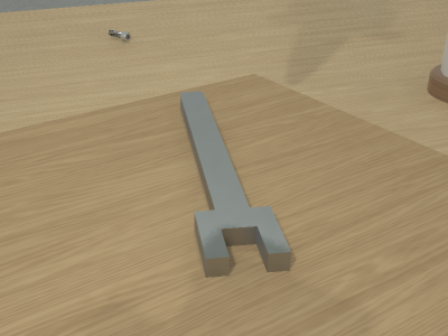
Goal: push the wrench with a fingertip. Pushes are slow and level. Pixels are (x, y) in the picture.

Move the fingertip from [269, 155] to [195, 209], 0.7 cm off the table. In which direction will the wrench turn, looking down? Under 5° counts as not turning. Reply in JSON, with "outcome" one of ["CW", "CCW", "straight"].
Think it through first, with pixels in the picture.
In the picture, it goes mostly left.
The center of mass is at [215, 167].
The push's line passes below the center of mass.
Pushing left, below the center of mass, turns it clockwise.
Answer: {"outcome": "CW"}
